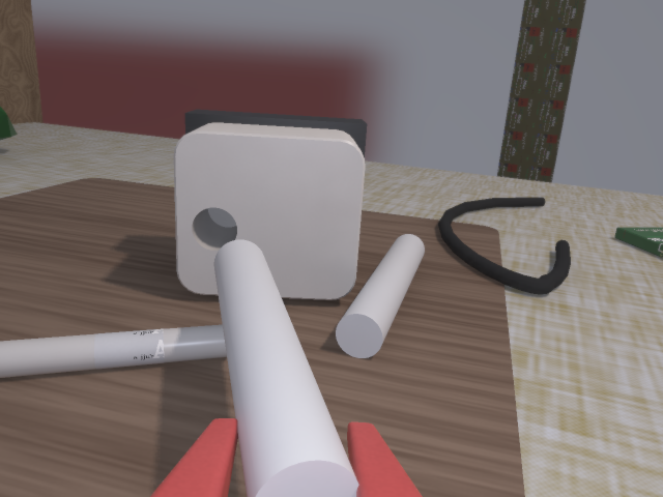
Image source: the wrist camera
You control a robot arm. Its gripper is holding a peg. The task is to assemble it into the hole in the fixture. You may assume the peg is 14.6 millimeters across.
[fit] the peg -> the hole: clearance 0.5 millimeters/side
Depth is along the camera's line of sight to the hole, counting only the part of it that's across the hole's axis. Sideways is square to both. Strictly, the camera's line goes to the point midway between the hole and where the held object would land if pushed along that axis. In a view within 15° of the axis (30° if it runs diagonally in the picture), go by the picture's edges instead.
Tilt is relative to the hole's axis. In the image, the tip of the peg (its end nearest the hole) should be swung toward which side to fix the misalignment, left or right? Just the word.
right
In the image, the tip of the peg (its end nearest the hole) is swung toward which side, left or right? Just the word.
left
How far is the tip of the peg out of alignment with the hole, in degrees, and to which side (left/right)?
11 degrees, left
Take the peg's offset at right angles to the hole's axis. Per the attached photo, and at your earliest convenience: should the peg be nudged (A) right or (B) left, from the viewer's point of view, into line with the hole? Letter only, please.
B
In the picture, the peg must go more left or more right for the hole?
More left
